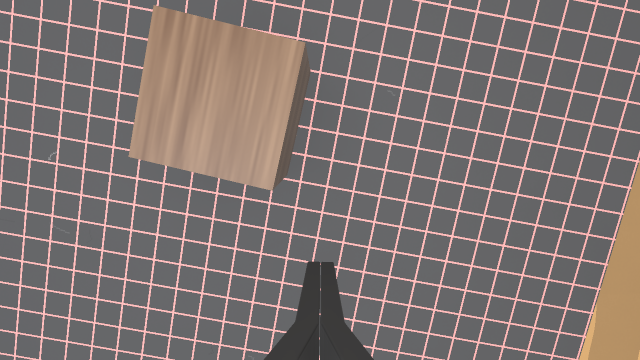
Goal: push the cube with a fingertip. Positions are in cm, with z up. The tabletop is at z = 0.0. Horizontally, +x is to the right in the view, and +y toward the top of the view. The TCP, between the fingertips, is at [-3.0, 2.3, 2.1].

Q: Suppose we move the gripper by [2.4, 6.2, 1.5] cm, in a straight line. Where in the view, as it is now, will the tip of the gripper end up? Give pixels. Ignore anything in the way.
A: [406, 93]

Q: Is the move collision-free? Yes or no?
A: Yes

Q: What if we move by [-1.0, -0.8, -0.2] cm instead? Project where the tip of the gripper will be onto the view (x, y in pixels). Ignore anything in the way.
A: [292, 305]

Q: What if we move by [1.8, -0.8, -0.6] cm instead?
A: [369, 298]

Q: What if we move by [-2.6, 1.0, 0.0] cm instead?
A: [243, 256]

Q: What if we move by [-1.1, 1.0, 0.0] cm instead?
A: [289, 257]
